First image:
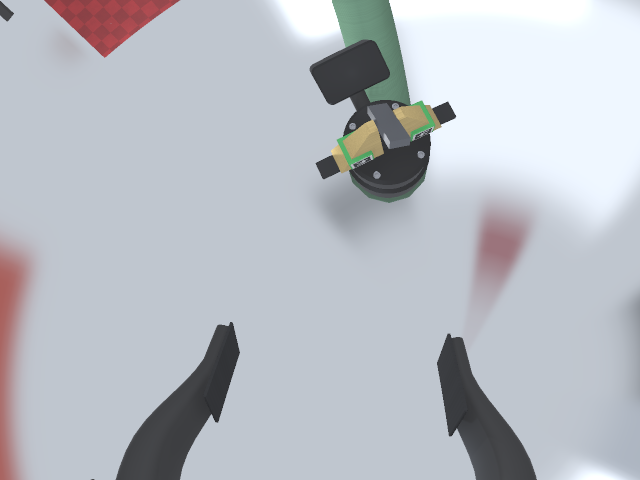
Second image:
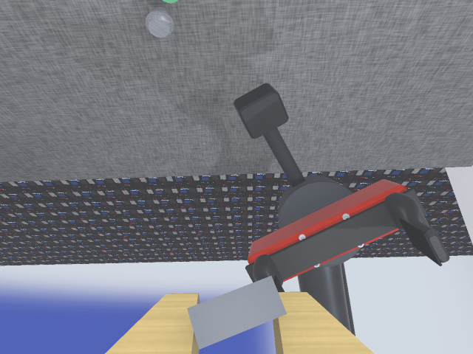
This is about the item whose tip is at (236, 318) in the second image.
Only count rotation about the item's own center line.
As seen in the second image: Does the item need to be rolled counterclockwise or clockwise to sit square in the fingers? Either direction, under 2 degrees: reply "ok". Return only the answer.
clockwise
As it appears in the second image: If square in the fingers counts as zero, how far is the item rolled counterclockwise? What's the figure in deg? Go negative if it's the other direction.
20
